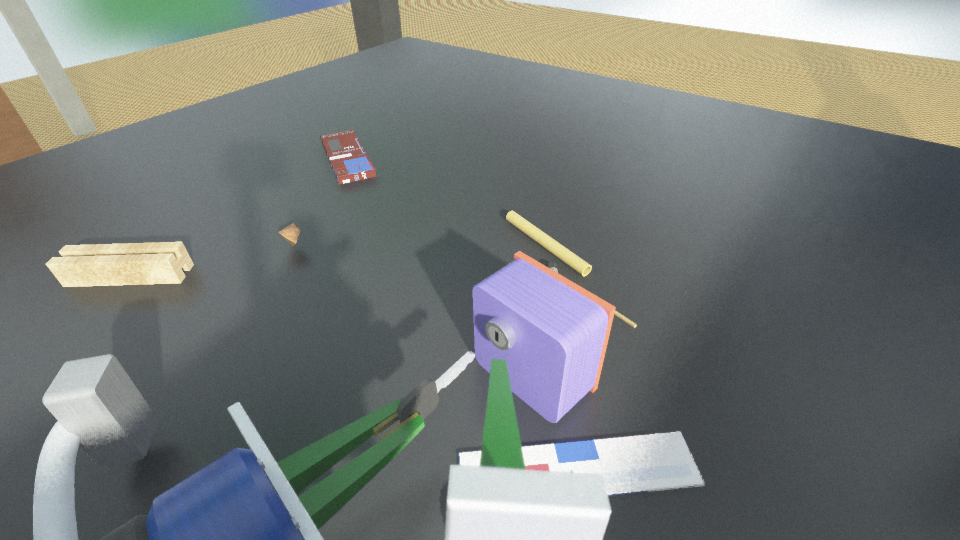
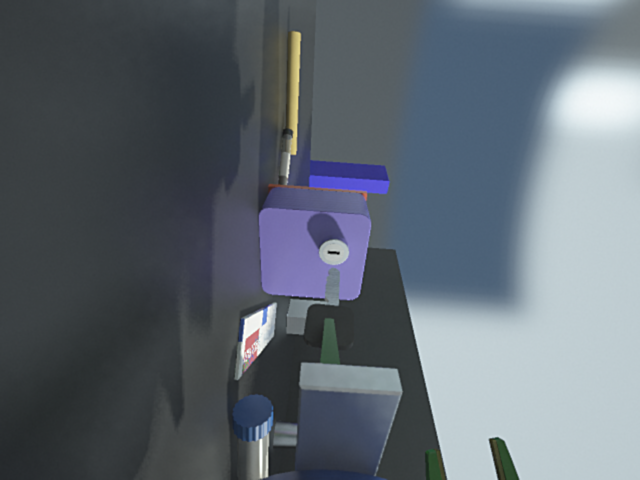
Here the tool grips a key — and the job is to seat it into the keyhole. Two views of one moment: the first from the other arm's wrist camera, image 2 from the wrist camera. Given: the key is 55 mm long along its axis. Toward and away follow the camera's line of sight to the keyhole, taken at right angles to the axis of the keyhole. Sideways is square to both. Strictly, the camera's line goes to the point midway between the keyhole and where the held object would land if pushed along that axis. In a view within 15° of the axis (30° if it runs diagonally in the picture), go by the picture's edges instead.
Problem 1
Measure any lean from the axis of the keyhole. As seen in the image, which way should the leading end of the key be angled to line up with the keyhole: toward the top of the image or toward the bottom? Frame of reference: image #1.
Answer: bottom
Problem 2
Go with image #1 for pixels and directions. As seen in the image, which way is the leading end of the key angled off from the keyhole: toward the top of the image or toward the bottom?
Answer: top
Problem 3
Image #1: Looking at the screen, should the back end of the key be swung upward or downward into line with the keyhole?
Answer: upward
